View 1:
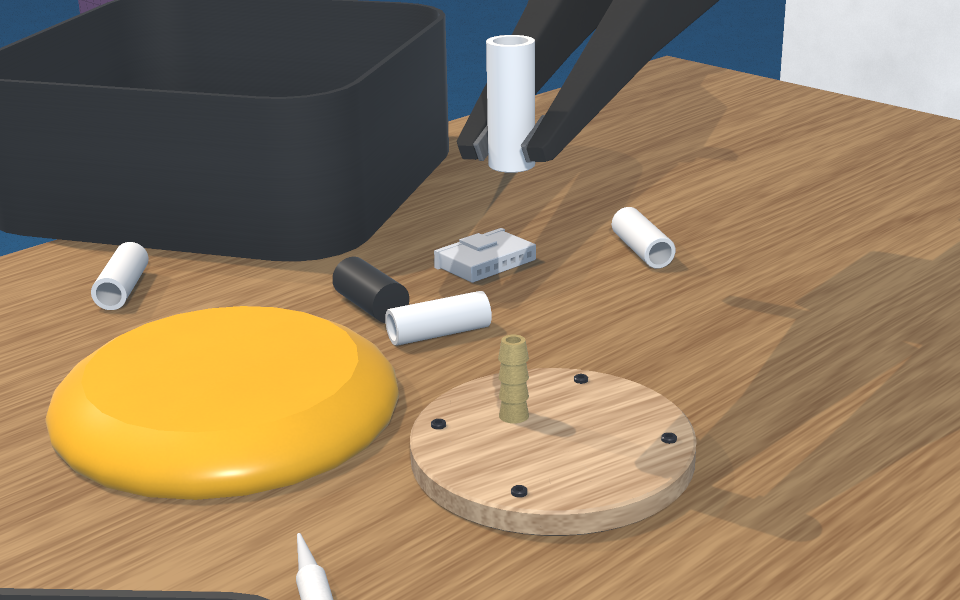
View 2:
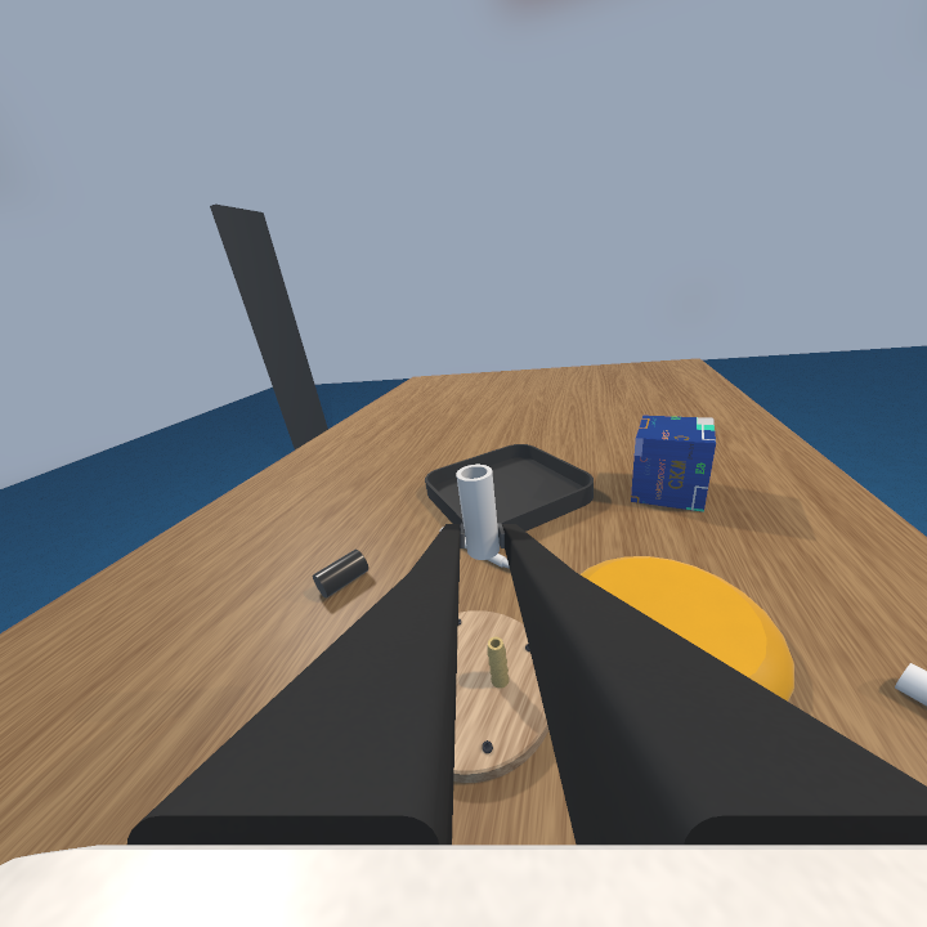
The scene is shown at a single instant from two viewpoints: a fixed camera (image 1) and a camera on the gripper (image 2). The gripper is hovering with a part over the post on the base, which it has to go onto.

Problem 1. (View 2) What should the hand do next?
It's lined up and straight, so slide it straight on.
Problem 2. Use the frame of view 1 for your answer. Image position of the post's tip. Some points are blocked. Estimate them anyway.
(513, 339)
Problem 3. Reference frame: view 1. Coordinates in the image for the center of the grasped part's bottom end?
(511, 165)
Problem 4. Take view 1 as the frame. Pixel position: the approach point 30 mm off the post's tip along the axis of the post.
(512, 242)
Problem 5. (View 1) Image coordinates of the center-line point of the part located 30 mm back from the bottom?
(510, 55)
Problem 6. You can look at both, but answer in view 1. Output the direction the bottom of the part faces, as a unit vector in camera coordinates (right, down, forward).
[0.02, 0.91, 0.41]
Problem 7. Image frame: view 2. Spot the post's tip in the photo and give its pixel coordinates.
(495, 643)
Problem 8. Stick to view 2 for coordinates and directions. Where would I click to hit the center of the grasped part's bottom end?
(483, 549)
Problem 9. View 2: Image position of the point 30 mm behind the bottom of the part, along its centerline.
(475, 482)
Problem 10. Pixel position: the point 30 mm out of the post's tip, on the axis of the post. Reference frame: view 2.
(489, 593)
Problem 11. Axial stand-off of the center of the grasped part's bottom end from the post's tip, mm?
52.5 mm
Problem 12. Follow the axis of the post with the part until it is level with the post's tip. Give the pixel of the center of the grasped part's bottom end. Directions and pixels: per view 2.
(495, 643)
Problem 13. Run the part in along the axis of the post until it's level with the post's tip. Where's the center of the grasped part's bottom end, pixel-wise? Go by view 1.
(513, 339)
